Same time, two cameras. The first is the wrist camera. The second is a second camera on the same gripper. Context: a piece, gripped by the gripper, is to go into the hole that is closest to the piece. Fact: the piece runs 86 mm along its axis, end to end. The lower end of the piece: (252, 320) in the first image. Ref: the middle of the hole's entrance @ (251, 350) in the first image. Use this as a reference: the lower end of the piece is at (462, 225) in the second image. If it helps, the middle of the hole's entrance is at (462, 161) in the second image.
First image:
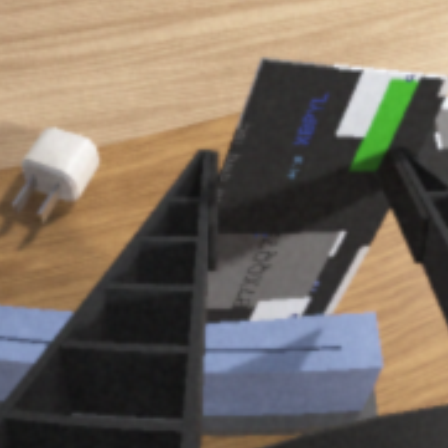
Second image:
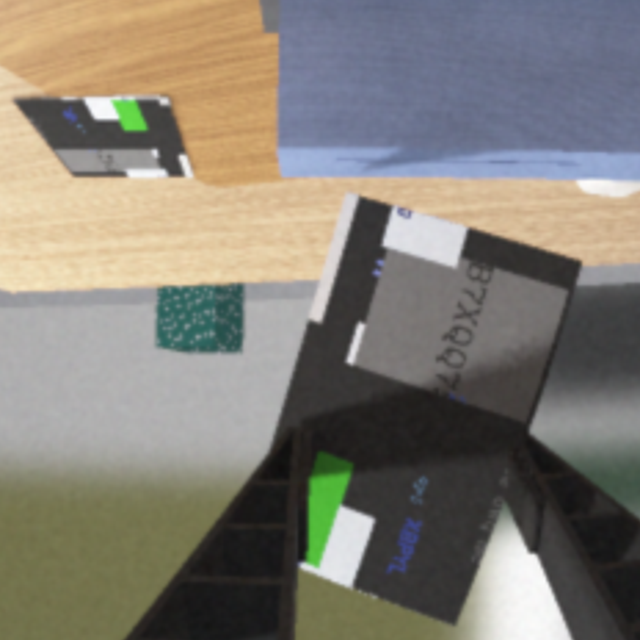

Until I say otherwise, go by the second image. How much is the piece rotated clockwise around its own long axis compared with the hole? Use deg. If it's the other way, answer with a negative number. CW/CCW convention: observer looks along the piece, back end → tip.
-16
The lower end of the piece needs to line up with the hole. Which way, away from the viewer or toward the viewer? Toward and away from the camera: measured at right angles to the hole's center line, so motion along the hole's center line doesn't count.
Toward
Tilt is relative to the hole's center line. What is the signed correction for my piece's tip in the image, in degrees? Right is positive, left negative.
-19°
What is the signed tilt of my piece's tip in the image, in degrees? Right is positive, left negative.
19°
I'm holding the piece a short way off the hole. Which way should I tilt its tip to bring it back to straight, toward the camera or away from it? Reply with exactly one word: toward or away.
away
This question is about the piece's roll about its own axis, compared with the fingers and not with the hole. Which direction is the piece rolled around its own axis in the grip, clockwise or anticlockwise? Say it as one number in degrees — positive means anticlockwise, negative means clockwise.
18
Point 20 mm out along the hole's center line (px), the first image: (253, 321)
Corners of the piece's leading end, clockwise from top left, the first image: (168, 323), (326, 312), (328, 314), (169, 325)
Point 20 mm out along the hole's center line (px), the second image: (467, 253)
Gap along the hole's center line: 13.0 mm
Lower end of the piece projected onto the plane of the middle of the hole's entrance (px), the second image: (459, 167)
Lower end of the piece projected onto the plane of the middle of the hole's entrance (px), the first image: (251, 339)
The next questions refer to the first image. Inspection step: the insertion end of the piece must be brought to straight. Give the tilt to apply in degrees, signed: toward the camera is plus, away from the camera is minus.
-15°
